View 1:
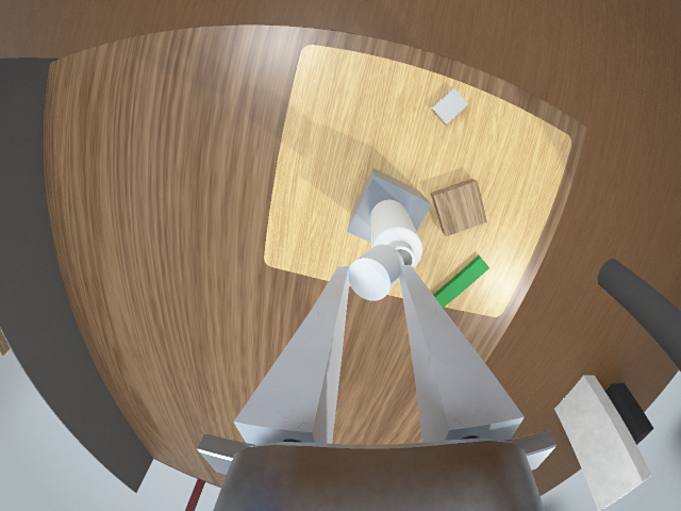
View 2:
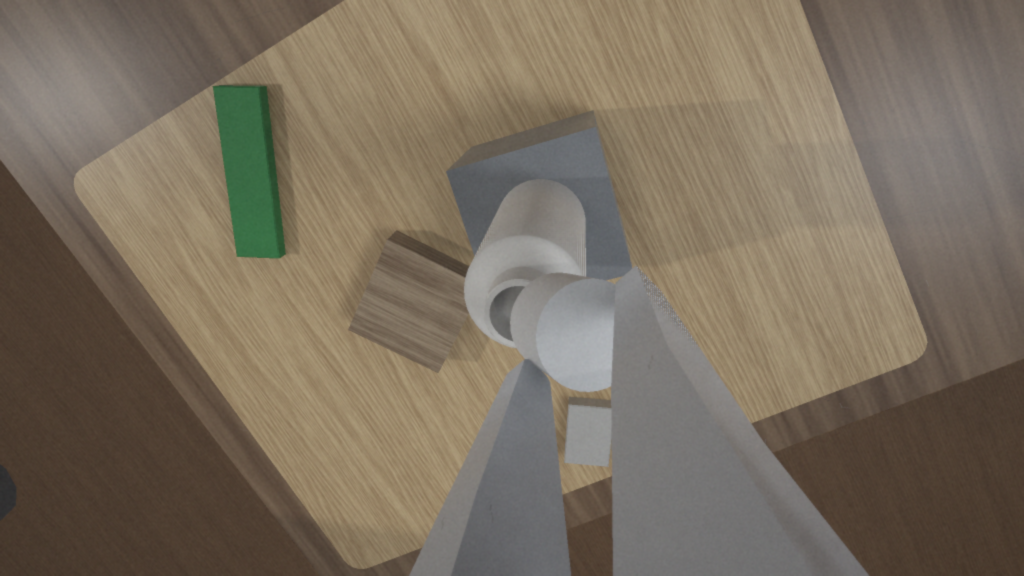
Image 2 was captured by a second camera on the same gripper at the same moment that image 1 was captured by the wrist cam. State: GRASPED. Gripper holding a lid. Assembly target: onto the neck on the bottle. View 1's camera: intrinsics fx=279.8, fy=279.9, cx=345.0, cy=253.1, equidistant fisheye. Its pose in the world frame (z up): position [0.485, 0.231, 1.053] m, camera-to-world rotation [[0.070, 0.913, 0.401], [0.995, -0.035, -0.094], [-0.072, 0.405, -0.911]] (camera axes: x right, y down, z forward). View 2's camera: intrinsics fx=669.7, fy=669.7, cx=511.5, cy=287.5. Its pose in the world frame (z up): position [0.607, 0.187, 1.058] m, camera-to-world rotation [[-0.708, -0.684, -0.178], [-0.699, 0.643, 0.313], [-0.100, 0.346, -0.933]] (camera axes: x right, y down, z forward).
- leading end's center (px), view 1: [384, 264]
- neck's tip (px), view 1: [399, 261]
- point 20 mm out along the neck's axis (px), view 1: [403, 275]
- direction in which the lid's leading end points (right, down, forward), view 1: [0.49, -0.33, 0.81]
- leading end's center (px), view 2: [557, 321]
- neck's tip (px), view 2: [519, 314]
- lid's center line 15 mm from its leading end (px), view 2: [577, 329]
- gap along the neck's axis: 14 mm
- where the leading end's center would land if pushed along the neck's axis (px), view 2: [559, 302]
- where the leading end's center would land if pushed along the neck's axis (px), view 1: [383, 254]
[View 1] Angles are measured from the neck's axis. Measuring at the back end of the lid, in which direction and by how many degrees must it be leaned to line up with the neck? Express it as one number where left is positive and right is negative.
-24°
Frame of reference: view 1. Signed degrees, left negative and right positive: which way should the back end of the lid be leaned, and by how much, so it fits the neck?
+24°
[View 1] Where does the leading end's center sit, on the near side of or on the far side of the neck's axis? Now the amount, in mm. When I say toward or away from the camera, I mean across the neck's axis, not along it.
7 mm to the near side
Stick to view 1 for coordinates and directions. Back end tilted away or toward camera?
toward
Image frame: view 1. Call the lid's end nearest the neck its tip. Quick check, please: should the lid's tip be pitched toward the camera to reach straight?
Yes
